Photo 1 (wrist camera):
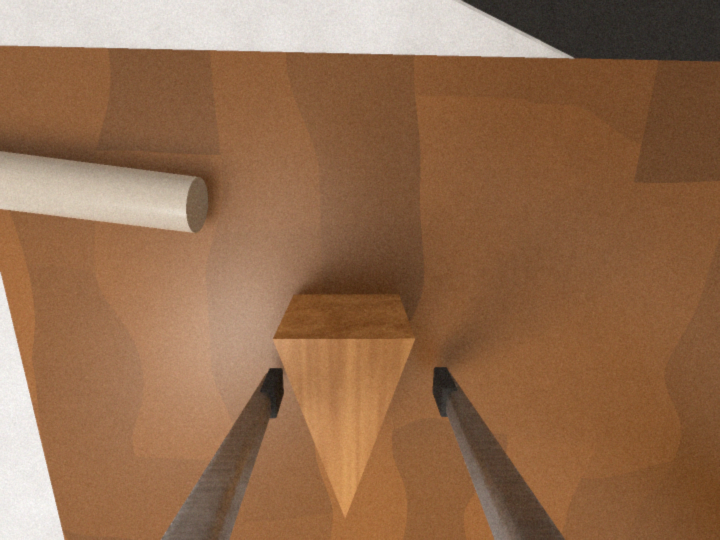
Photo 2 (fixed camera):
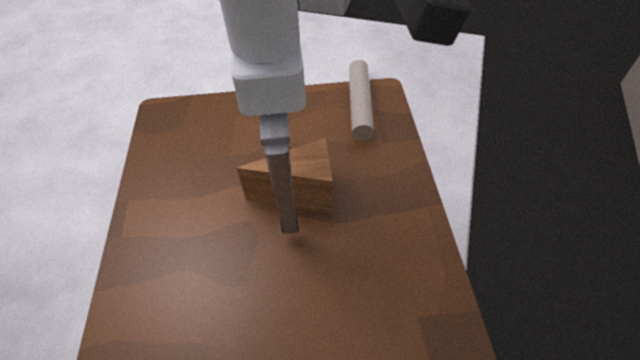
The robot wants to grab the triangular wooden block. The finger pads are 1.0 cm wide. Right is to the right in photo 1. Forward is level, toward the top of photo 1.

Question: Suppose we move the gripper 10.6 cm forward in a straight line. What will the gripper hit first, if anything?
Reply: Nothing
